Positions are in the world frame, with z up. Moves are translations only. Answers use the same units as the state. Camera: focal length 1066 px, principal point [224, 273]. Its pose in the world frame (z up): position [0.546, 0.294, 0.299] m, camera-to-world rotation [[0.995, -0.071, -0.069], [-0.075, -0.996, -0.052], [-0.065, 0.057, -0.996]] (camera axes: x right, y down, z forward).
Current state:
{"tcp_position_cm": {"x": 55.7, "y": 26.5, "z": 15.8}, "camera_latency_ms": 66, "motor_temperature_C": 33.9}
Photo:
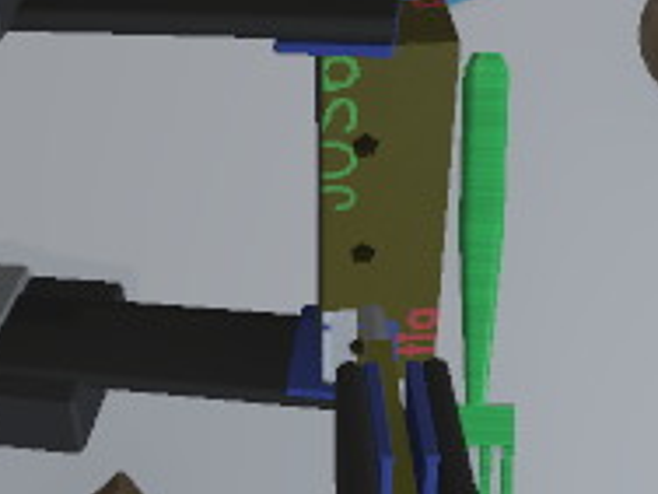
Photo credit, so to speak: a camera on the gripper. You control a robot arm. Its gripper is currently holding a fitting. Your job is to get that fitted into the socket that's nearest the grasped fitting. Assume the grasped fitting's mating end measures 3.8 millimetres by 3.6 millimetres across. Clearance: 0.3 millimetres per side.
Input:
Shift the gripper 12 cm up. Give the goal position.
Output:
{"x": 55.7, "y": 26.5, "z": 27.8}
